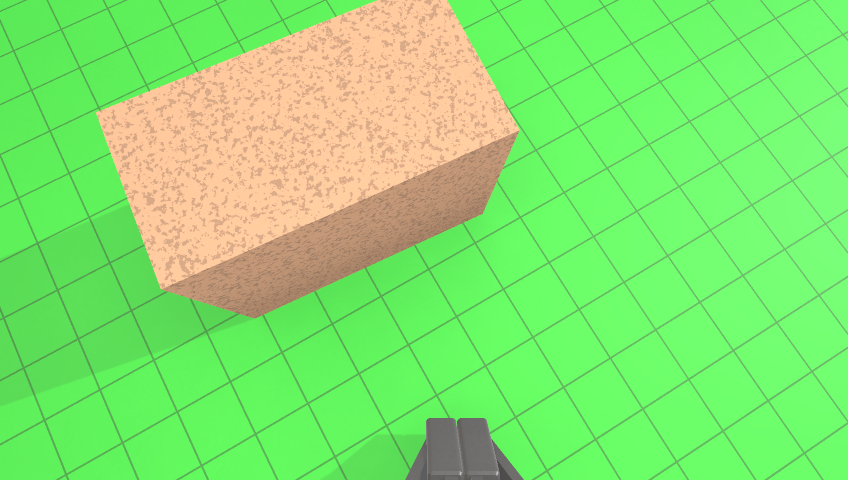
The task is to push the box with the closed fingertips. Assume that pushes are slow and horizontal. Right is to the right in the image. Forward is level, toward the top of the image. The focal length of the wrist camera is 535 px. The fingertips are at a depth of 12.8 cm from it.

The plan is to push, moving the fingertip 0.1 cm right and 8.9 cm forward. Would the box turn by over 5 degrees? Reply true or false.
true

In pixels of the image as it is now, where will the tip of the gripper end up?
(456, 107)
